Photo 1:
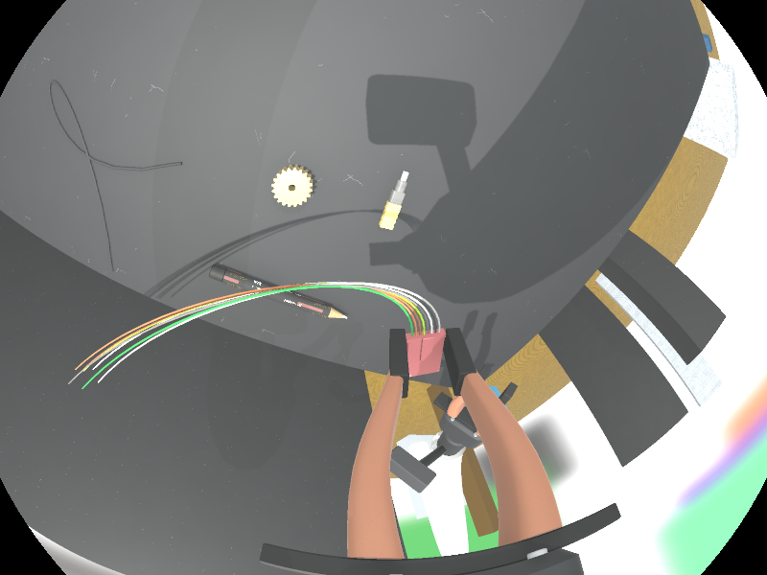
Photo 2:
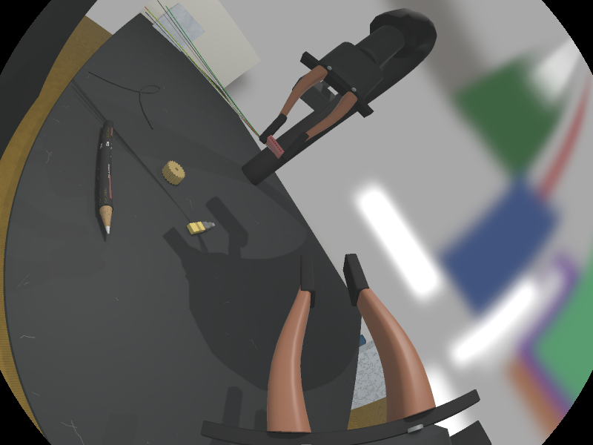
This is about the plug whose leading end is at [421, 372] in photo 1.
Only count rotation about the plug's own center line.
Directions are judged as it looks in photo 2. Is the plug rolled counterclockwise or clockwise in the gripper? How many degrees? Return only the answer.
13 deg clockwise
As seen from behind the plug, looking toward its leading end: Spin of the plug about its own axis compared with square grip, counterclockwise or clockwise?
Counterclockwise
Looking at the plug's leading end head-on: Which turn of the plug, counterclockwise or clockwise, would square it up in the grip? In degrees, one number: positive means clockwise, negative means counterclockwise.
-13
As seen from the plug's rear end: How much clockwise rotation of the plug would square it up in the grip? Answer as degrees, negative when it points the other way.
13
